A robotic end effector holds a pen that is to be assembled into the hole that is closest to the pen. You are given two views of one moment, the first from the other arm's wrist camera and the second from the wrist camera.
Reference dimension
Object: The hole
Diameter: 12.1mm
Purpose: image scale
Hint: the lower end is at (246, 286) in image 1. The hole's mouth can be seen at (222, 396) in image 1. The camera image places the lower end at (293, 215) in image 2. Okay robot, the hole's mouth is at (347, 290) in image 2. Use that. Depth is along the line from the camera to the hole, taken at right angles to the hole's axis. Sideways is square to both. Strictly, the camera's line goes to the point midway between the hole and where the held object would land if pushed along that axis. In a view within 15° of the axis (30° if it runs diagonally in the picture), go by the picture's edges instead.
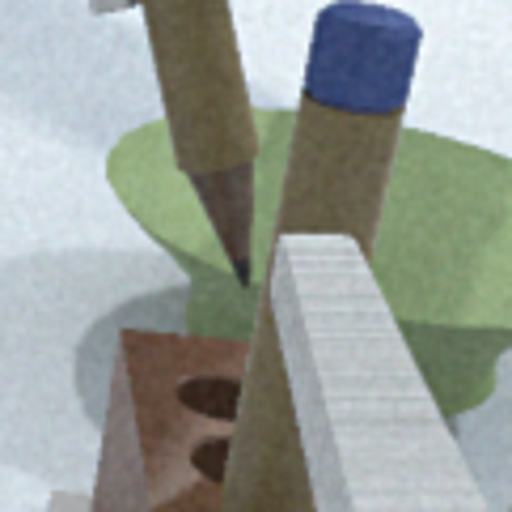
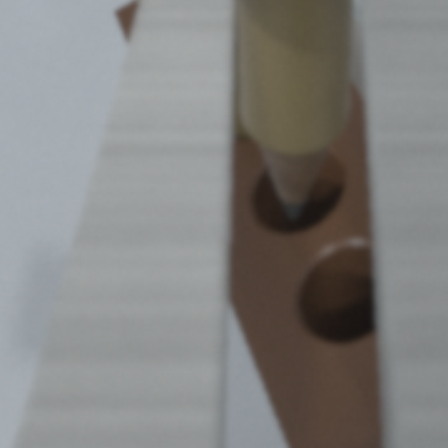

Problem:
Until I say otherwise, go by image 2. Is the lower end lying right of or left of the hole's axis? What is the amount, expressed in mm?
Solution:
0 mm
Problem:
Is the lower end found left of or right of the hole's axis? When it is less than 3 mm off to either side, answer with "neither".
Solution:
neither
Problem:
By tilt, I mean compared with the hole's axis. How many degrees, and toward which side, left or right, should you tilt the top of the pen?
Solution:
20 degrees, left
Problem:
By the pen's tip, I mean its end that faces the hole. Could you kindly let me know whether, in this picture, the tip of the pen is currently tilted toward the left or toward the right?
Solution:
The tip is tilted toward the left.
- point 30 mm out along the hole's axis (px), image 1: (262, 187)
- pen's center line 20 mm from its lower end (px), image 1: (214, 140)
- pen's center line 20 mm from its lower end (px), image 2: (294, 93)
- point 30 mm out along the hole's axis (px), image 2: (247, 142)
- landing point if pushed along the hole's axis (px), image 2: (344, 291)
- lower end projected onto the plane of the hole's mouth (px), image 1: (224, 397)
